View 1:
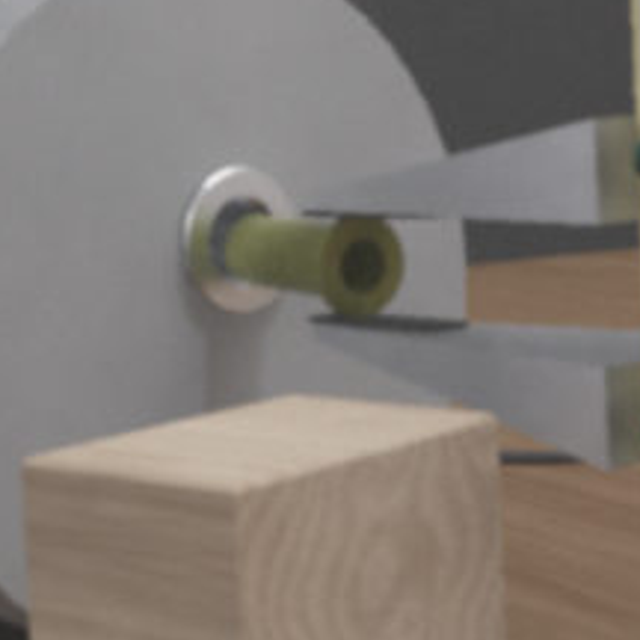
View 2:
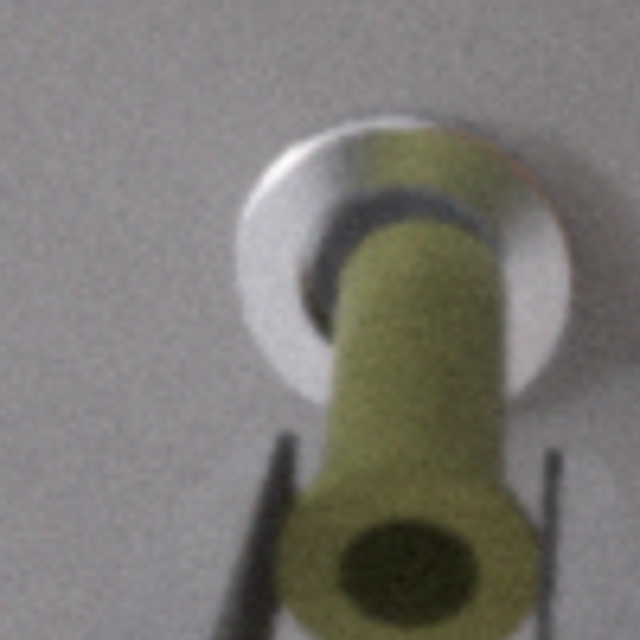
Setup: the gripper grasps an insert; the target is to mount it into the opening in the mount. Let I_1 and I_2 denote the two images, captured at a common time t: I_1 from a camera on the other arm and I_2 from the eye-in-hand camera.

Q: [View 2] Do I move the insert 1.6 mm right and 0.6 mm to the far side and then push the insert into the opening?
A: No. That move goes the wrong way. Swing the insert's rear end 3 degrees left and 7 degrees to the near side, pivoting on its tip. Shift the insert 1.6 mm left and 0.6 mm to the far side. Then push it straight in.

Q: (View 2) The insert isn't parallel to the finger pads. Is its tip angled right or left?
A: left
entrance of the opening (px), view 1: (243, 240)
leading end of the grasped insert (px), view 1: (255, 250)
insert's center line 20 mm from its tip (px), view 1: (322, 260)
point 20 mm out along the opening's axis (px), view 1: (322, 244)
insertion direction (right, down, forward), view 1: [-0.68, -0.03, 0.73]
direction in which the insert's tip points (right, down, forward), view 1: [-0.59, -0.08, 0.81]
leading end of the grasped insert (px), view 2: (424, 294)
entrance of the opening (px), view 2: (403, 283)
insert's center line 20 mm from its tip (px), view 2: (414, 464)
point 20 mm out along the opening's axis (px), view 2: (381, 417)
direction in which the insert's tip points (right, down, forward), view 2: [0.00, -0.64, 0.77]
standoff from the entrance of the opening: 2.4 mm
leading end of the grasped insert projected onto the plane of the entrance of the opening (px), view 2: (426, 279)
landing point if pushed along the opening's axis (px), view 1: (246, 249)

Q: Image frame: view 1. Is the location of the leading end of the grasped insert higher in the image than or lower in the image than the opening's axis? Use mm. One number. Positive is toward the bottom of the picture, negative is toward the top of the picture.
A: 1.6

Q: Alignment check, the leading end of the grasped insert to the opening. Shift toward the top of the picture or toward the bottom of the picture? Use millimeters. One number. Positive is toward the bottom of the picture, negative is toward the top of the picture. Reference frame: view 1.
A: -1.6

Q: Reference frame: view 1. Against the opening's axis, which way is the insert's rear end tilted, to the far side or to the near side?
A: near side
